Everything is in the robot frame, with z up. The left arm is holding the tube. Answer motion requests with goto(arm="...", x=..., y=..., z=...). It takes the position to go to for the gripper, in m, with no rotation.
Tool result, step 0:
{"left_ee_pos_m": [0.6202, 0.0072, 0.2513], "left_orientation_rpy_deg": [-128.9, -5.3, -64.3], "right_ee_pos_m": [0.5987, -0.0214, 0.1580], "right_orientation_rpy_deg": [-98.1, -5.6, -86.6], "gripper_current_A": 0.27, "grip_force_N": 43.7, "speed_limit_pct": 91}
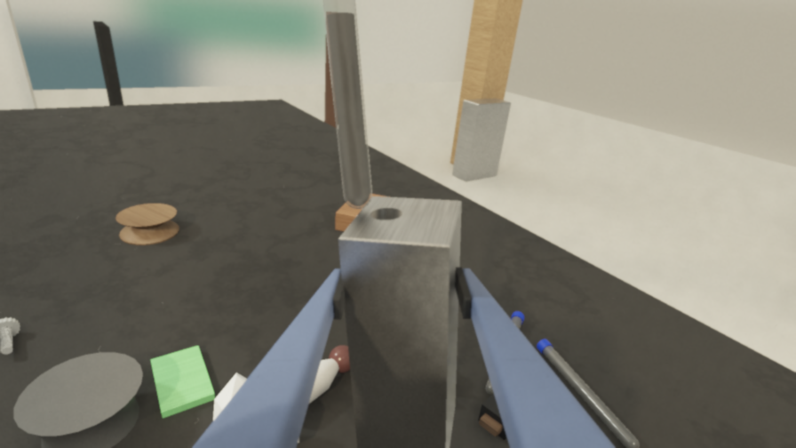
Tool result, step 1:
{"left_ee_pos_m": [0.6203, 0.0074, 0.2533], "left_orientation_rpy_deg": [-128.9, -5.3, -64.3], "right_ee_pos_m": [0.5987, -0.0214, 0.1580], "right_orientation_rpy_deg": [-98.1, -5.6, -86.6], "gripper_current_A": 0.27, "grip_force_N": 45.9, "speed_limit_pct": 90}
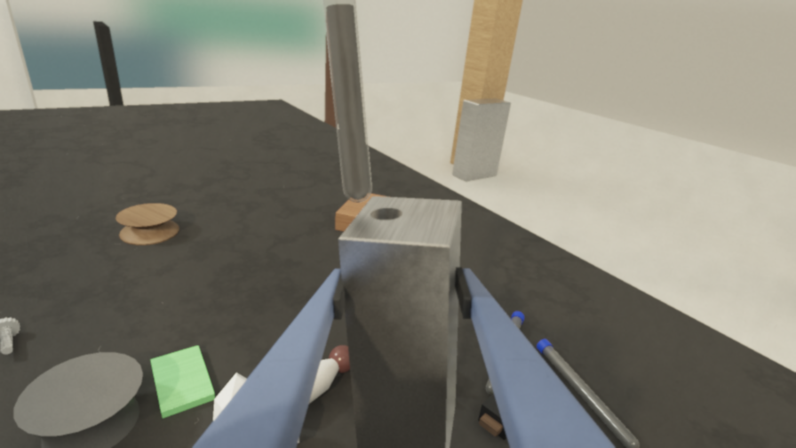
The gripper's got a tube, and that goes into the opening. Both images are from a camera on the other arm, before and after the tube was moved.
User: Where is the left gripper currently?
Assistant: [0.6203, 0.0074, 0.2533]
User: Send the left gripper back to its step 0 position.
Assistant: goto(arm="left", x=0.6202, y=0.0072, z=0.2513)
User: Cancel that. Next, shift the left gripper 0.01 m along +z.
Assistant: goto(arm="left", x=0.6203, y=0.0074, z=0.2633)
